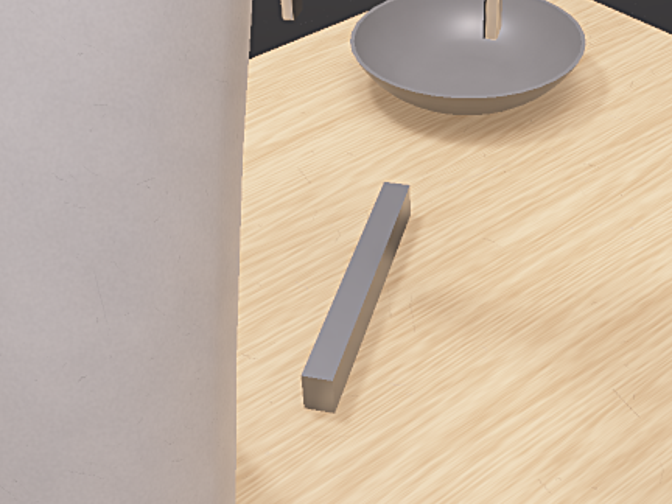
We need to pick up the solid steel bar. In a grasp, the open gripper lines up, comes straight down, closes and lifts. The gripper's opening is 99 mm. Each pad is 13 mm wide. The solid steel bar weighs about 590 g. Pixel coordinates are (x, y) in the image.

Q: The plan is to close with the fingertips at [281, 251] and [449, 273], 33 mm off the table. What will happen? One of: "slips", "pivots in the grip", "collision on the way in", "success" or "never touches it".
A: never touches it
